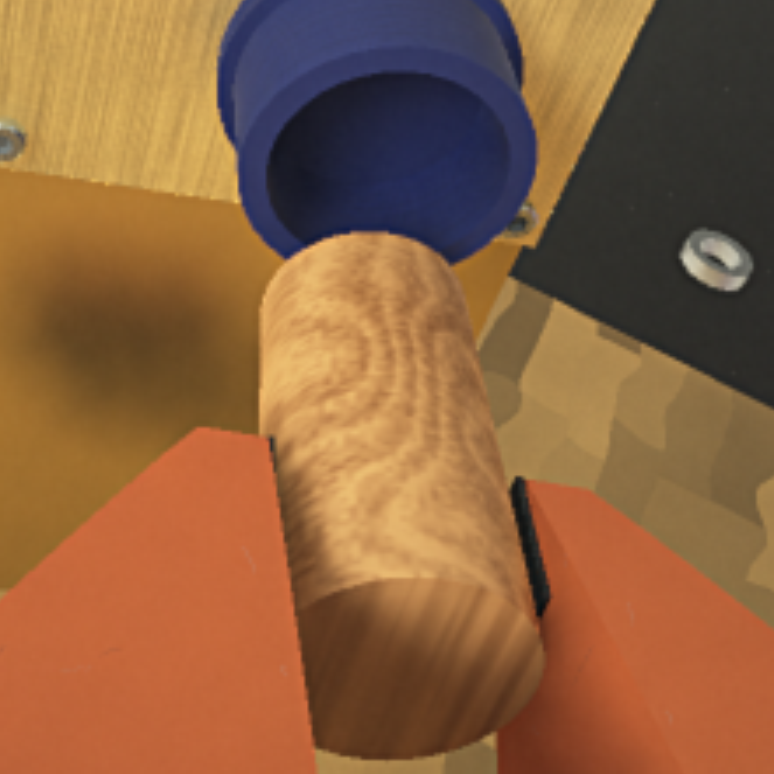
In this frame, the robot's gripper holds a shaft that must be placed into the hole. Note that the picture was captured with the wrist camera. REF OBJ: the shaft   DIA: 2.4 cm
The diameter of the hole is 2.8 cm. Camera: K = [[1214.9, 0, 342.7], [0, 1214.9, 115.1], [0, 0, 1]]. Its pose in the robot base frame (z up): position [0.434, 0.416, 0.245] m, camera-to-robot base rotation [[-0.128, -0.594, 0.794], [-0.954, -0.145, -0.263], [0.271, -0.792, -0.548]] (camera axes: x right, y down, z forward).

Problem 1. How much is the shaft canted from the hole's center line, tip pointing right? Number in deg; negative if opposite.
2

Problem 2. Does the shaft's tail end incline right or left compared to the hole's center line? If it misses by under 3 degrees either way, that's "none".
none
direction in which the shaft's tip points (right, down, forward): [-0.05, -0.50, 0.86]

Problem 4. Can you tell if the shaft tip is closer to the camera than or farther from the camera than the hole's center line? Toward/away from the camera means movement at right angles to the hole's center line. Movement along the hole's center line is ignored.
farther

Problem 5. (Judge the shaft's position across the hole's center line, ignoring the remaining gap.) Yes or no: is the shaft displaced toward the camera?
No

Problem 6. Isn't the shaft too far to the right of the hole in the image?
No

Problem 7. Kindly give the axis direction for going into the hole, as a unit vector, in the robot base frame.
[1.00, -0.03, 0.00]

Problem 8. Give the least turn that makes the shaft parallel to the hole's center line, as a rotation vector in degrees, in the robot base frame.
[0, -5, 4]
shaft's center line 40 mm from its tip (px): (394, 609)
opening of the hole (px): (388, 173)
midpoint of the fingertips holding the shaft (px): (381, 495)
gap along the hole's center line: 7 mm
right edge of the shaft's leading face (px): (465, 300)

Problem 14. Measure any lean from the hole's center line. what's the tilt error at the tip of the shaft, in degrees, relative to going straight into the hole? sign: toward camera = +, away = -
-7°
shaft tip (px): (363, 316)
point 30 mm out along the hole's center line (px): (430, 374)
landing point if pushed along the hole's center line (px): (357, 275)

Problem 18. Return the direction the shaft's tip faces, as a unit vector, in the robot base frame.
[0.99, -0.10, -0.09]
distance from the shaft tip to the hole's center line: 16 mm
